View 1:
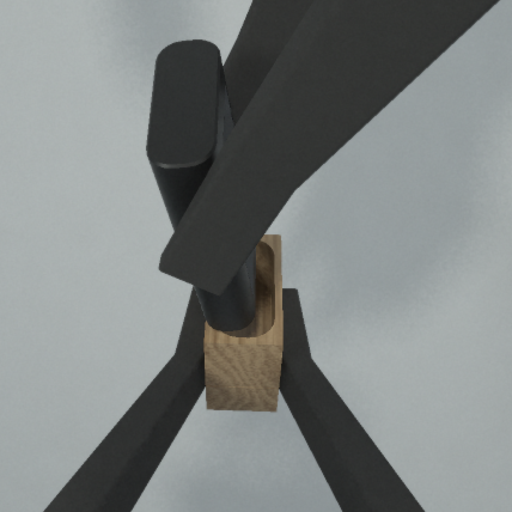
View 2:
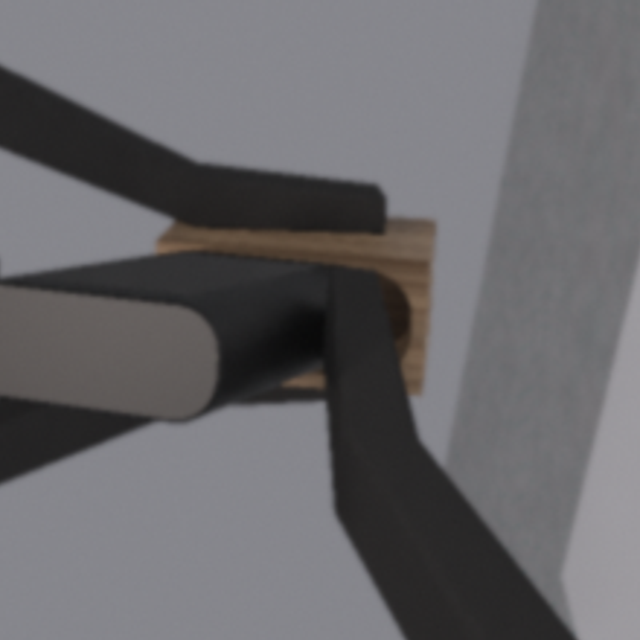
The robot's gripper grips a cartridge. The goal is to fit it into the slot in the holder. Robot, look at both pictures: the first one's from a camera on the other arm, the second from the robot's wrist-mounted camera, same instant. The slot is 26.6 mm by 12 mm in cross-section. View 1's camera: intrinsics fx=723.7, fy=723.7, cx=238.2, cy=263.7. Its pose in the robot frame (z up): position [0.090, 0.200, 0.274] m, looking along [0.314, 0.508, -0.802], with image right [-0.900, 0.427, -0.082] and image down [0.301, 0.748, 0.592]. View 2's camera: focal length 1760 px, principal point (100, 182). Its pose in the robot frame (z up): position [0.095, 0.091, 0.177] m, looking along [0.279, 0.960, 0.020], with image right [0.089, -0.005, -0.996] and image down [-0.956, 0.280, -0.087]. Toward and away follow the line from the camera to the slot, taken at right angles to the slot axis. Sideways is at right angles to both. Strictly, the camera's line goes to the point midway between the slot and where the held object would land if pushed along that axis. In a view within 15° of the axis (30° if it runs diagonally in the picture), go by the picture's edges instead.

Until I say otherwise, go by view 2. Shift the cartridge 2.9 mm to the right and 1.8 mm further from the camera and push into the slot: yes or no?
No. Swing the cartridge's back end 13 deg to the right and 3 deg further from the camera, pivoting on its tip. Then make that move, and guide it straight in.
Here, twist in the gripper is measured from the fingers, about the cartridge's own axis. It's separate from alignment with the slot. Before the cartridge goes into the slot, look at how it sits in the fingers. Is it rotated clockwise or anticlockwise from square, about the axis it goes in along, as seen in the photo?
It's rotated clockwise from square.
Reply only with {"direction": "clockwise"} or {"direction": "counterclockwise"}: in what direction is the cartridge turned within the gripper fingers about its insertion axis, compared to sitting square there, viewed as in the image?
{"direction": "clockwise"}
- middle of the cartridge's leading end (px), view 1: (231, 276)
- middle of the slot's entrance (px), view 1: (245, 285)
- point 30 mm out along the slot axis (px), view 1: (248, 169)
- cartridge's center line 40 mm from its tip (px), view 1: (195, 138)
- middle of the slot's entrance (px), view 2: (287, 318)
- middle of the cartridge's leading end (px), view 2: (265, 302)
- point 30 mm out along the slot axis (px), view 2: (251, 396)
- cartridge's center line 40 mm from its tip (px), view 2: (119, 340)
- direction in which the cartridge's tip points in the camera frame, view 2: [0.40, -0.02, 0.92]
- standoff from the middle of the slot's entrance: 4.7 mm
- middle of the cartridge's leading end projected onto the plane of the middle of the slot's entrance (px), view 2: (270, 292)
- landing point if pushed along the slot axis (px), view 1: (231, 291)
